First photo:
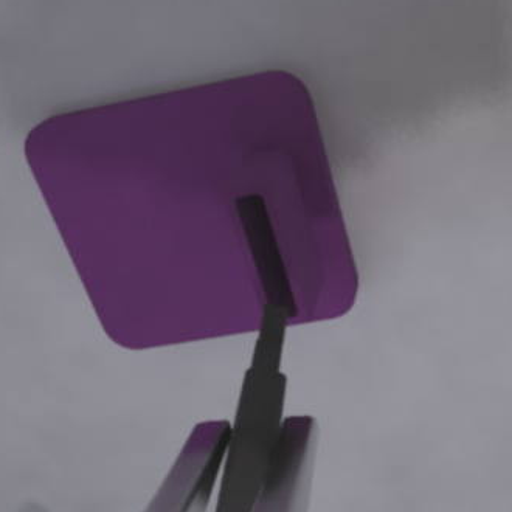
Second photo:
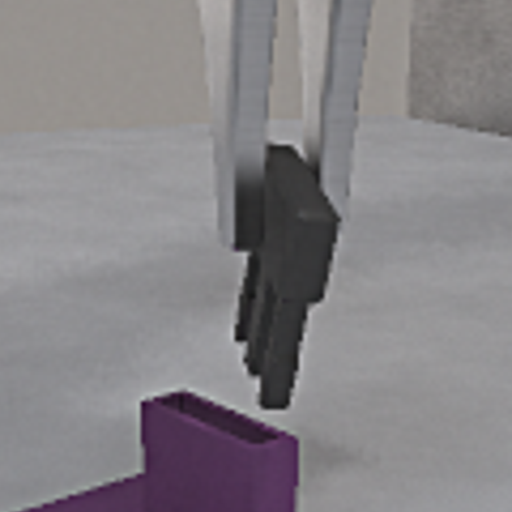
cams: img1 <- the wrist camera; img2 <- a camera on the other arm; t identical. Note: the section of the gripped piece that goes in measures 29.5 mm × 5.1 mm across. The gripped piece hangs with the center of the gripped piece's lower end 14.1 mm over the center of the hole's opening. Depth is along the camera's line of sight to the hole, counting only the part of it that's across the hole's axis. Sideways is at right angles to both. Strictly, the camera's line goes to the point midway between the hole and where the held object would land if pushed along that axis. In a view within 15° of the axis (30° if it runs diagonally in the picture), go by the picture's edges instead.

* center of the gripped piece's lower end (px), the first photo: (266, 349)
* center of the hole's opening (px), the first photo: (267, 259)
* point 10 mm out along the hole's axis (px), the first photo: (258, 278)
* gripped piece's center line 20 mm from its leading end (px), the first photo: (255, 416)
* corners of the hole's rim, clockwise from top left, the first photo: (233, 198), (261, 192), (299, 316), (273, 320)
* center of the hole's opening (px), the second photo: (216, 418)
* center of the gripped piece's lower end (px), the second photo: (259, 371)
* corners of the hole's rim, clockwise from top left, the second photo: (155, 401), (181, 394), (282, 437), (255, 445)
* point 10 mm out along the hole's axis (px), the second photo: (216, 369)
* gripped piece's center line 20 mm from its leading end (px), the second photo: (278, 271)
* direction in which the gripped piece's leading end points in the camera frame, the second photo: [-0.19, 0.88, 0.43]
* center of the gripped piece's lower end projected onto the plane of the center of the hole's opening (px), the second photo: (259, 443)
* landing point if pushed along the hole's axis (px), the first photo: (277, 318)
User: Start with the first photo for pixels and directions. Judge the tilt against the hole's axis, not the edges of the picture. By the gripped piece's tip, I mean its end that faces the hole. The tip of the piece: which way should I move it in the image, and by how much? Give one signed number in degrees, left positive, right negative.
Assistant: -8.4°
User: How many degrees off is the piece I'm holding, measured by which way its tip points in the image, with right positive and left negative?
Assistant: -8.4°
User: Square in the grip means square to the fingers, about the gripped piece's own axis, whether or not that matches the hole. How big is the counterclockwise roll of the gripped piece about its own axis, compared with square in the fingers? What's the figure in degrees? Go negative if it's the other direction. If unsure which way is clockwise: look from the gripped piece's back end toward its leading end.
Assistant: -23.0
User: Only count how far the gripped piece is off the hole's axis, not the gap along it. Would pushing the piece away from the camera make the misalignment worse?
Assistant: Yes
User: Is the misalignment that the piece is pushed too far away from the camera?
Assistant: Yes
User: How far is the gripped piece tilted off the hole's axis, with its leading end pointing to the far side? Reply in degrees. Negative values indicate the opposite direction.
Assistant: -10.3
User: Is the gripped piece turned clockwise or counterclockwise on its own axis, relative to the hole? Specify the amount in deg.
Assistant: 28.6° clockwise
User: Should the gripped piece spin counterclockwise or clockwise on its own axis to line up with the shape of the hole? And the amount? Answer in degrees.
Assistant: 28.6° counterclockwise
